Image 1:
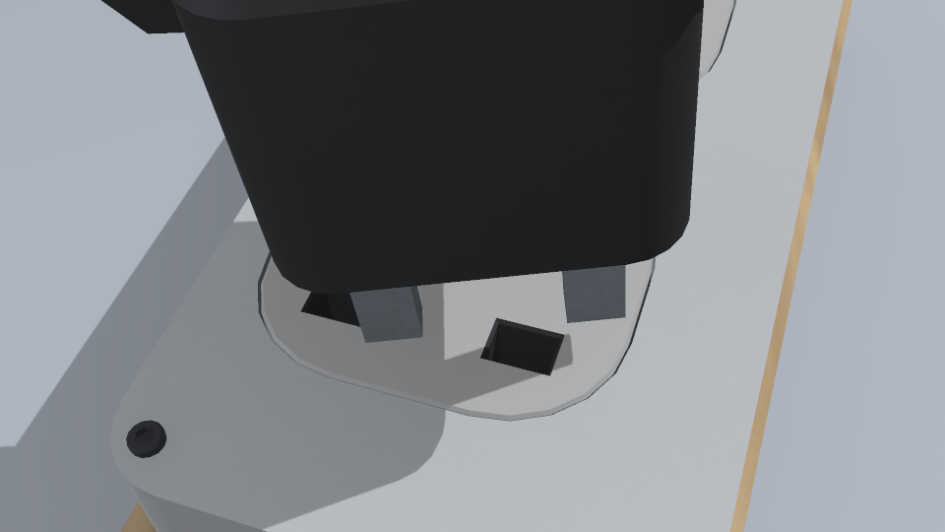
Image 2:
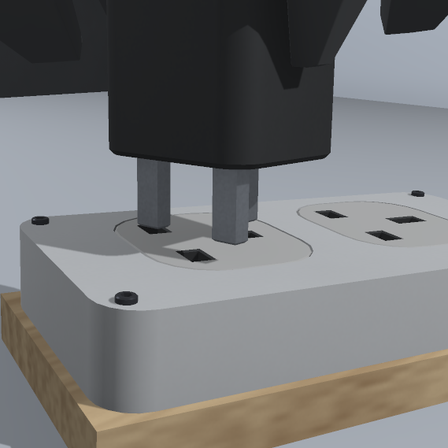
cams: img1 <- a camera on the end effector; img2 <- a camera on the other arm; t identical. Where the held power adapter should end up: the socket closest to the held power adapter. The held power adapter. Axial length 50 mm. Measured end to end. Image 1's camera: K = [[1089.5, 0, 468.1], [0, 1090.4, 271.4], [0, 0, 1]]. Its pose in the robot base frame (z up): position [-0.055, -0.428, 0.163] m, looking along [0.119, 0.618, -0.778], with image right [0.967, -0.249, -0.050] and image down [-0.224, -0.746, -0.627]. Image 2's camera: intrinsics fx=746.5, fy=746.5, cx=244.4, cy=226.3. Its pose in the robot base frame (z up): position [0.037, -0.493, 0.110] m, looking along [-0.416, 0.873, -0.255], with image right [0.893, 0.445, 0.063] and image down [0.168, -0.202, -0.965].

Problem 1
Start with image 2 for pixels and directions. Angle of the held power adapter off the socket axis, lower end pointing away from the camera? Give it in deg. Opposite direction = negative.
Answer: -2.7
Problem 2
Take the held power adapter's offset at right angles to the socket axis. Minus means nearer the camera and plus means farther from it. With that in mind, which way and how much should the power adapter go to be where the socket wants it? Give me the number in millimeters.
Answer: +4.0 mm
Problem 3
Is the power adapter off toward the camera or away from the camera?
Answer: toward the camera
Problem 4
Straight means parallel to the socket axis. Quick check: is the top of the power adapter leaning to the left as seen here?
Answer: Yes.
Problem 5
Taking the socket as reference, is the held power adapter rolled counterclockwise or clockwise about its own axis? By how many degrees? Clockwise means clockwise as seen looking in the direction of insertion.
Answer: Counterclockwise, 21.4 degrees
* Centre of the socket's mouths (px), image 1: [458, 261]
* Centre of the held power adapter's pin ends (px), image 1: [489, 252]
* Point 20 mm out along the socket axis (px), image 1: [447, 140]
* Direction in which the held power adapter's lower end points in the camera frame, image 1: [0.11, 0.63, 0.77]
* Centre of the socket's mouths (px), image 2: [211, 237]
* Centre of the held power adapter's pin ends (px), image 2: [219, 227]
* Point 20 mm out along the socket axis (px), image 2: [216, 151]
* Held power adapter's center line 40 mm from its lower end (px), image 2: [221, 43]
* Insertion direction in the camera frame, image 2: [-0.06, 0.96, 0.26]
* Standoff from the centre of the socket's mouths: 3.7 mm
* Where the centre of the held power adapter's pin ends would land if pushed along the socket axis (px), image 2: [218, 243]
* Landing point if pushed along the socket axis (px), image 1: [490, 272]
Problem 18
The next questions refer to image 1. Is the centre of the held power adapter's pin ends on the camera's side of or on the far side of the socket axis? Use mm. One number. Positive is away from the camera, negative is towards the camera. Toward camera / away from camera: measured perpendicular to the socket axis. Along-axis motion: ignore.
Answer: -2.1
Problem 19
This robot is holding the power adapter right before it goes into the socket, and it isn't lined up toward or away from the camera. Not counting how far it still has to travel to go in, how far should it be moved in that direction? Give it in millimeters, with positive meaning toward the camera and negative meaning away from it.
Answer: -2.1 mm
